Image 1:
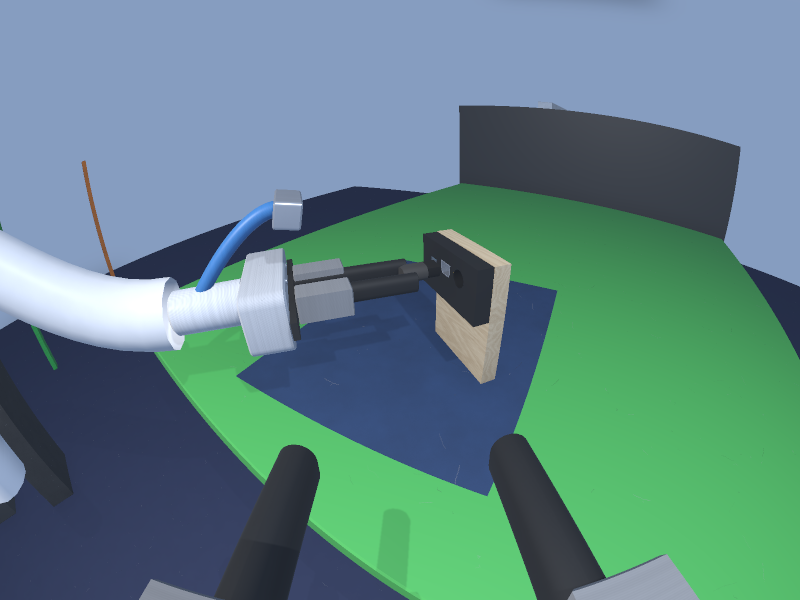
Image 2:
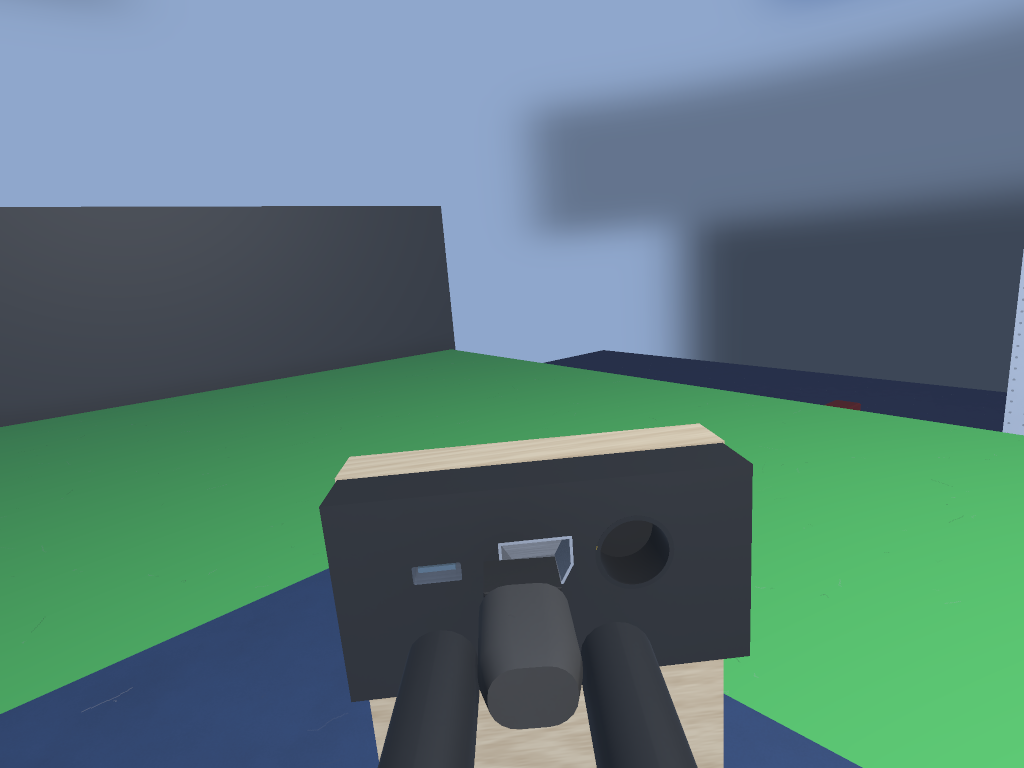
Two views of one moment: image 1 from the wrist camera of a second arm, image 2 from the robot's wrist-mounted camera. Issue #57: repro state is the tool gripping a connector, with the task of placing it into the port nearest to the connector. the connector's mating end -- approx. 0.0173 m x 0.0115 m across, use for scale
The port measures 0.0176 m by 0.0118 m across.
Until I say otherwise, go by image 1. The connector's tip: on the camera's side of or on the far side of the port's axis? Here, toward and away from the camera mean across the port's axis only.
far side

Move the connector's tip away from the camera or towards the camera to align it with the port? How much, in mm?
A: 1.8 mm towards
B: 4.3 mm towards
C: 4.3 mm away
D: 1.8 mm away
B

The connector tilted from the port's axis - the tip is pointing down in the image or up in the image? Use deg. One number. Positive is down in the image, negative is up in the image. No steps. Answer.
+1

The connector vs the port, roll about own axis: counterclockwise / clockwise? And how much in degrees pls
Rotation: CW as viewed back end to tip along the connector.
2° clockwise

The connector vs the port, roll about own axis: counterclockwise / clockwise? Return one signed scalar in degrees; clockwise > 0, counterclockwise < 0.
+2

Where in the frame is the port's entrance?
[445, 268]

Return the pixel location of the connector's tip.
[437, 268]

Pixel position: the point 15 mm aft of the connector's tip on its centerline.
[423, 270]

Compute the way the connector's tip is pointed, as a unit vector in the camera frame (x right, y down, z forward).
[0.94, -0.18, 0.28]

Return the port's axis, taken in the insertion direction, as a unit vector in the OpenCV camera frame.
[0.94, -0.20, 0.29]

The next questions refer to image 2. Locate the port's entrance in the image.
[536, 563]

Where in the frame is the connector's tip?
[520, 579]

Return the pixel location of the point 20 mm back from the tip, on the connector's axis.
[526, 632]

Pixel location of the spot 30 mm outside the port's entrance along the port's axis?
[552, 640]

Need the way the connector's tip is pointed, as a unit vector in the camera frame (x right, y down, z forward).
[-0.05, -0.20, 0.98]

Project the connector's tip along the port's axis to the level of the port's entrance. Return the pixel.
[518, 565]

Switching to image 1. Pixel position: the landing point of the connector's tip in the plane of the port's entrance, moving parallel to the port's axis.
[443, 267]
